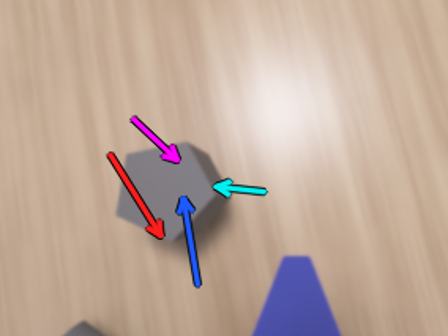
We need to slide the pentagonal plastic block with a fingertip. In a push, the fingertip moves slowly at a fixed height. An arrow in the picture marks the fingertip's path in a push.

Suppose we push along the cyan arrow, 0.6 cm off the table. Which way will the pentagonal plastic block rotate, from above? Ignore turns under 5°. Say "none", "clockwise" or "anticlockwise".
none
